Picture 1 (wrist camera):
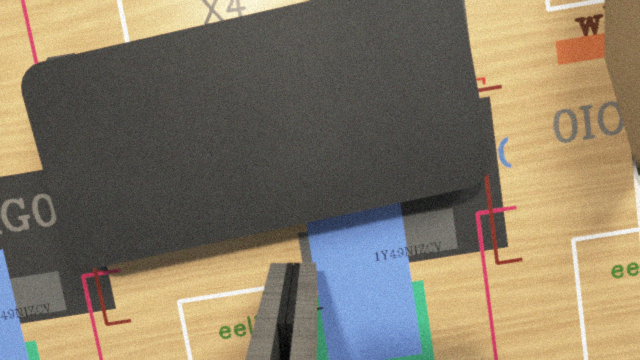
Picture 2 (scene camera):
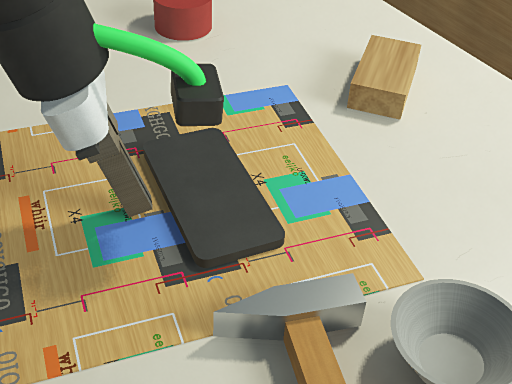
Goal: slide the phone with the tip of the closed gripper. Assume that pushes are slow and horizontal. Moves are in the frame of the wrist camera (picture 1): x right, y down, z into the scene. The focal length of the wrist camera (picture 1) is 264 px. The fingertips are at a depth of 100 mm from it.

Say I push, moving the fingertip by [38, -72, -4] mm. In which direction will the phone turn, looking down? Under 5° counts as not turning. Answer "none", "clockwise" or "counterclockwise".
counterclockwise
